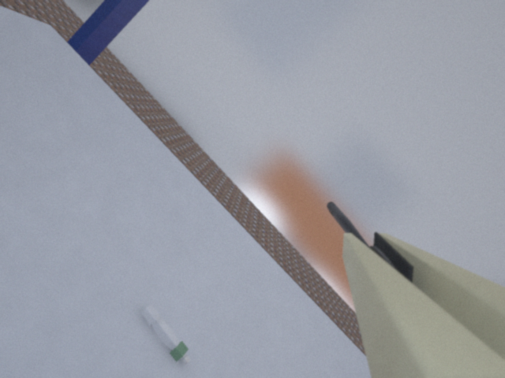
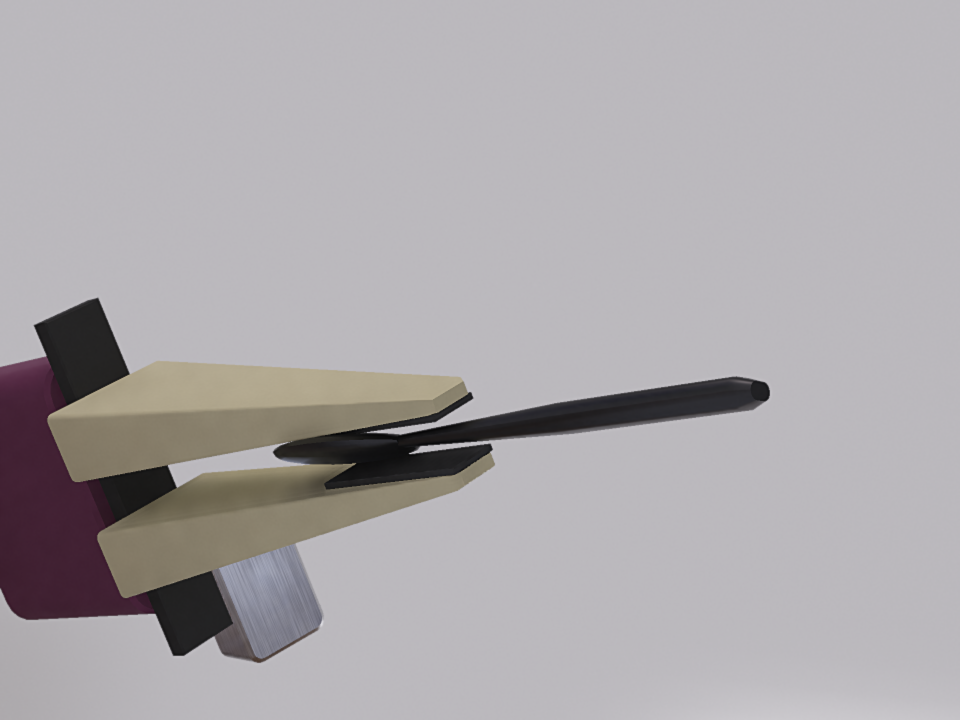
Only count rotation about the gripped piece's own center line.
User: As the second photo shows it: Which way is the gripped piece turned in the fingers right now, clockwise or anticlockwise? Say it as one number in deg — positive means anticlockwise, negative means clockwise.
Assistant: -28

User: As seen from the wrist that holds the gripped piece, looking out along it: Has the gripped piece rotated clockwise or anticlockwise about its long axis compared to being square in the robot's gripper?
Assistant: Anticlockwise

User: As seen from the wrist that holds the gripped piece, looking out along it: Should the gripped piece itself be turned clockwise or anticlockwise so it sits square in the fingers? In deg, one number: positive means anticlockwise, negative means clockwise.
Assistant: -28
